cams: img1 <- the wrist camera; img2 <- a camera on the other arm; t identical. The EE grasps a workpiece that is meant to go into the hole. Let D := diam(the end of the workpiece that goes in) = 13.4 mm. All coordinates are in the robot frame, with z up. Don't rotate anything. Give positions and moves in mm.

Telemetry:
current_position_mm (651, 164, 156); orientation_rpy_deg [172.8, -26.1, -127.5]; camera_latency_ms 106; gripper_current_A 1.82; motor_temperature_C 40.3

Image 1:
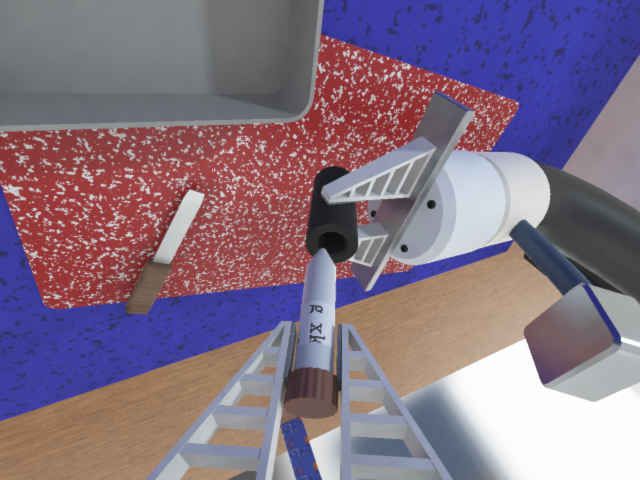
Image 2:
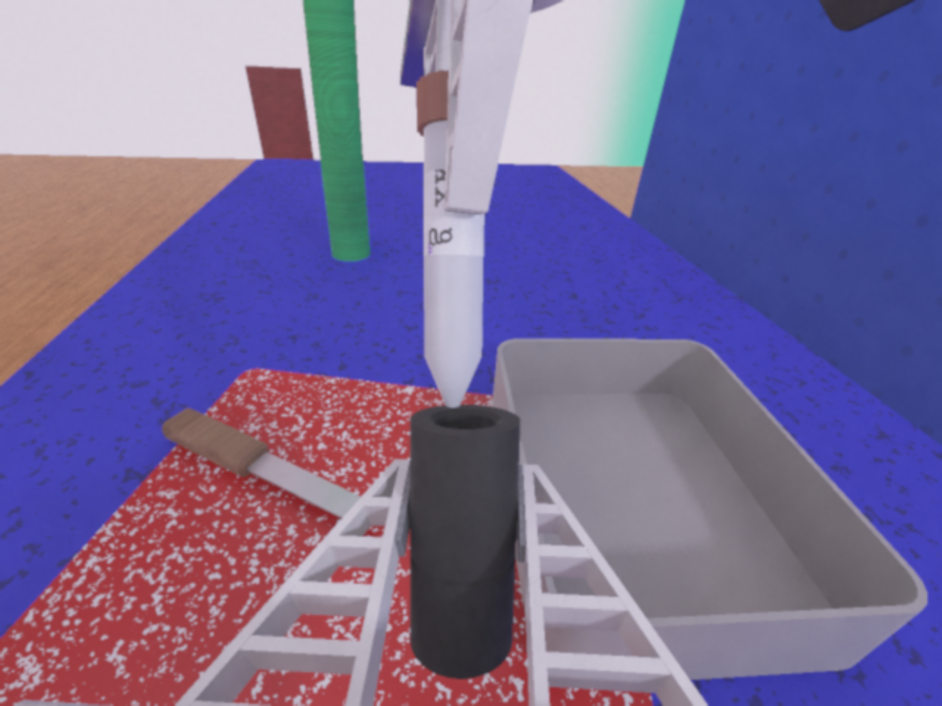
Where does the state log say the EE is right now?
(651, 164, 156)
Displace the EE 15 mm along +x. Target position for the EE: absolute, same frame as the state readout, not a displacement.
(666, 164, 156)
